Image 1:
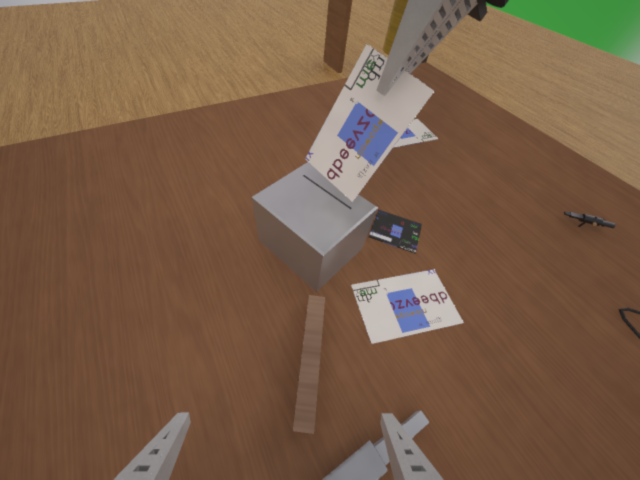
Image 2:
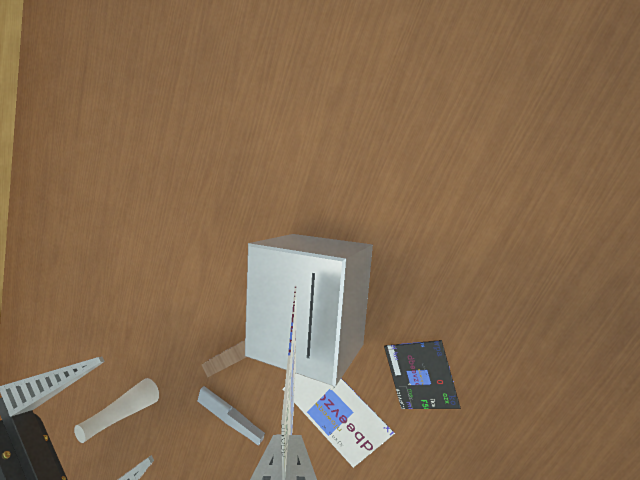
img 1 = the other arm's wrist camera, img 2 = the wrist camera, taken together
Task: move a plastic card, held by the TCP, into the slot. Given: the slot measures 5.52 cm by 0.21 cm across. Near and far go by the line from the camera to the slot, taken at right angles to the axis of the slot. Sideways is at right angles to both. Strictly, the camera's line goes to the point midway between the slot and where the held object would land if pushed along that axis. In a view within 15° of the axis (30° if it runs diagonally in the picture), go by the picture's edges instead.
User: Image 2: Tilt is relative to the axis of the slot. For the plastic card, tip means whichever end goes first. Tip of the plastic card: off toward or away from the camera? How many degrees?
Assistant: Away, 12°
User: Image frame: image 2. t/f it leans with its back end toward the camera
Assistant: true
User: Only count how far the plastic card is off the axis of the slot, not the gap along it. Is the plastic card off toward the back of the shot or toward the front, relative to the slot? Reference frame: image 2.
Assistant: Toward the back
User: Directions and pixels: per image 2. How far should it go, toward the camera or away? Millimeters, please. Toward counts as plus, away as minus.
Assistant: +2.9 mm
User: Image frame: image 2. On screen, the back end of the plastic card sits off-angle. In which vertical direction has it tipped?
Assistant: Down
